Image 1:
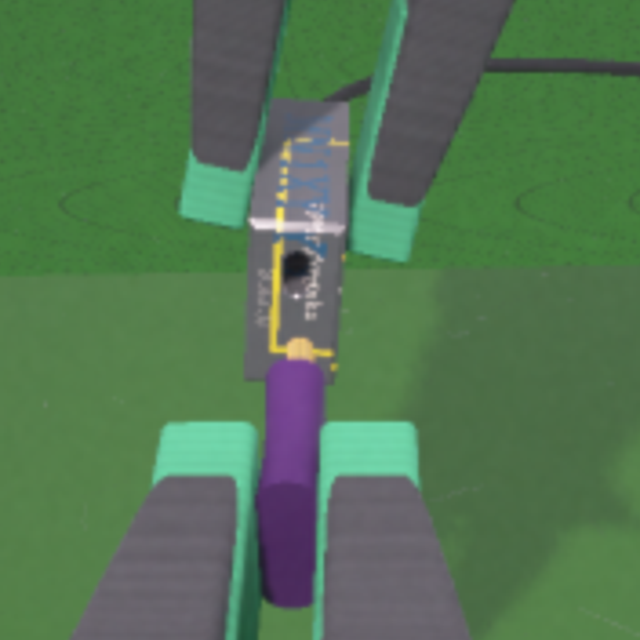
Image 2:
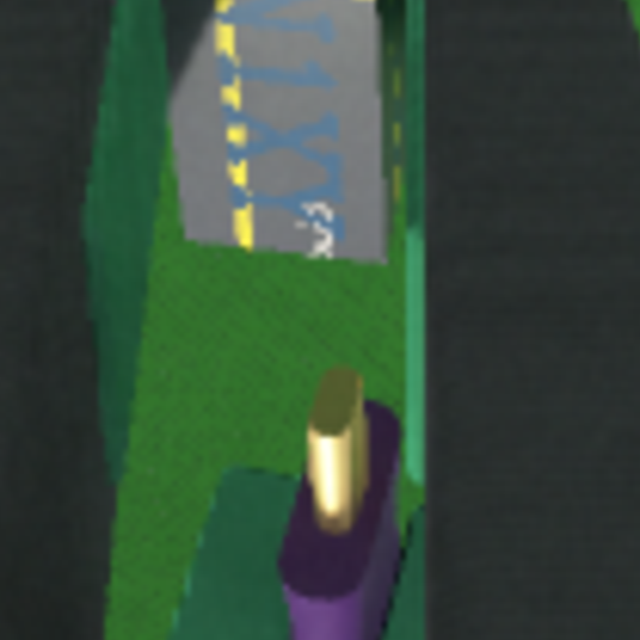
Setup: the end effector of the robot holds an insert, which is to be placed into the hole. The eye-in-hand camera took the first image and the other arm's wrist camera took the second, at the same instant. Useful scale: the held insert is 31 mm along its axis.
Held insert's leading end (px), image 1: [300, 358]
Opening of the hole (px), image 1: [296, 274]
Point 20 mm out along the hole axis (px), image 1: [290, 364]
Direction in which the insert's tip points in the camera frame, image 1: [0.00, -0.55, 0.83]
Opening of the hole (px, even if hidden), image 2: [310, 165]
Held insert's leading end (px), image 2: [335, 401]
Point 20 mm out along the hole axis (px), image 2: [323, 355]
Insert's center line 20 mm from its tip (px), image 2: [345, 560]
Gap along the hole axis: 22 mm
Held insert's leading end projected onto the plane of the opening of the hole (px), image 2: [322, 195]
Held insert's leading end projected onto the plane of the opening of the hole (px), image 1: [306, 260]
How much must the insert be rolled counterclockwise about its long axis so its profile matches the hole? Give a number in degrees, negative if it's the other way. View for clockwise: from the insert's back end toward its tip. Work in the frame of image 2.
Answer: -5
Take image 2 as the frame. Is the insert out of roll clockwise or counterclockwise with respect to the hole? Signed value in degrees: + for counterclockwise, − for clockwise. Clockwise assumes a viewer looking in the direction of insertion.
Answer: 5
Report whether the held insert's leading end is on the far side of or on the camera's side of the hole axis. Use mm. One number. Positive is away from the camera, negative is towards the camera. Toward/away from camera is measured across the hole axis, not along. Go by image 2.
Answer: -2
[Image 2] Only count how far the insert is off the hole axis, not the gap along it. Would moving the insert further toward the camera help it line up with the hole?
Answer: No
